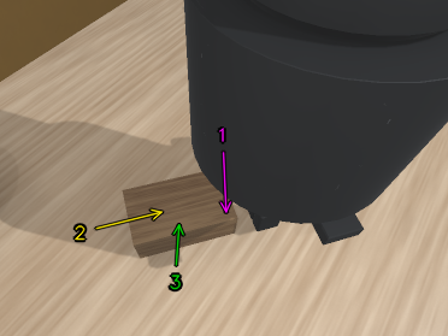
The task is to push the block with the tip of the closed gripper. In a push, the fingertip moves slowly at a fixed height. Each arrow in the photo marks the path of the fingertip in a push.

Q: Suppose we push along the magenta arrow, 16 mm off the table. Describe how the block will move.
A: It slides, and turns clockwise by about 40° (seen from above).
